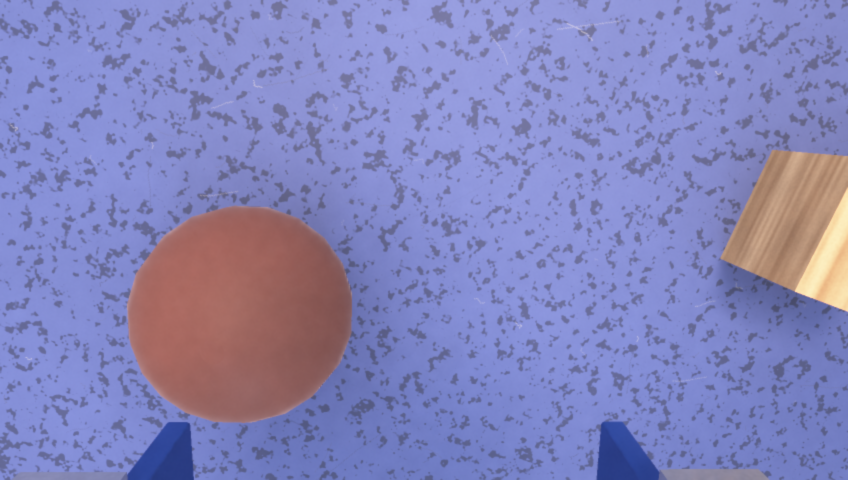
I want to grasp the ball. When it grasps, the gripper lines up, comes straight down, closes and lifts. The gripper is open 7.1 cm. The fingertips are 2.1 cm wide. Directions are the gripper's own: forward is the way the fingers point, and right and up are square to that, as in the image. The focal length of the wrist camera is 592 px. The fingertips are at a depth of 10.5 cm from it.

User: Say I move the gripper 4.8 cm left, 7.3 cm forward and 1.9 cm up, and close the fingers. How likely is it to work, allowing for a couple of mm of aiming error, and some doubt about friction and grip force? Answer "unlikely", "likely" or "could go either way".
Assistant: likely

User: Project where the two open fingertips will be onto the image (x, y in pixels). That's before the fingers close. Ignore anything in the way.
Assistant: [108, 266] and [357, 268]

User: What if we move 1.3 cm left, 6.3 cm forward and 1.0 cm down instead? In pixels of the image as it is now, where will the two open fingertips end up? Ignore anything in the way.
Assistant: [225, 373] and [476, 373]
